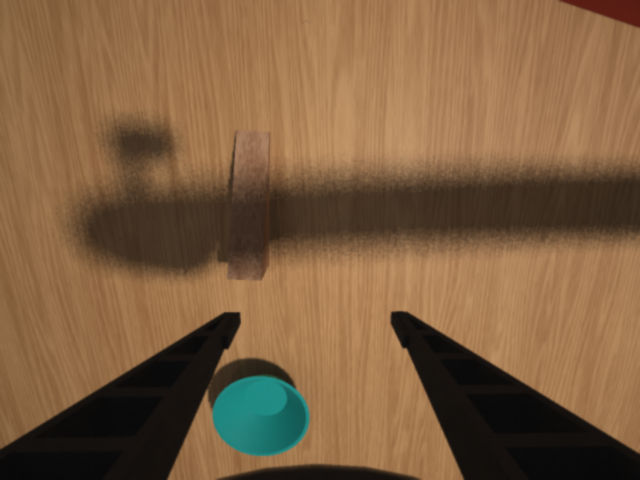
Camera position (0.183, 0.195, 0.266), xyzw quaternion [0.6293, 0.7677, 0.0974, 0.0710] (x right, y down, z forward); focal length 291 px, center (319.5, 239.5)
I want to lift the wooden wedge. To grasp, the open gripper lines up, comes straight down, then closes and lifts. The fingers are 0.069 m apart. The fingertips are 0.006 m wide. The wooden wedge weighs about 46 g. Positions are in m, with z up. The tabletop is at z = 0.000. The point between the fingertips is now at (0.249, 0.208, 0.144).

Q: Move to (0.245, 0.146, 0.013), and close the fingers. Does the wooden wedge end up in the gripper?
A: Yes

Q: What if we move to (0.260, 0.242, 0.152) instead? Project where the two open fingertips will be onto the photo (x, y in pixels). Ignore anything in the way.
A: (309, 361) and (461, 361)

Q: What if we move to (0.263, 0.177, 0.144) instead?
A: (170, 333) and (318, 332)

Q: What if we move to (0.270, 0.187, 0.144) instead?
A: (191, 349) and (337, 348)
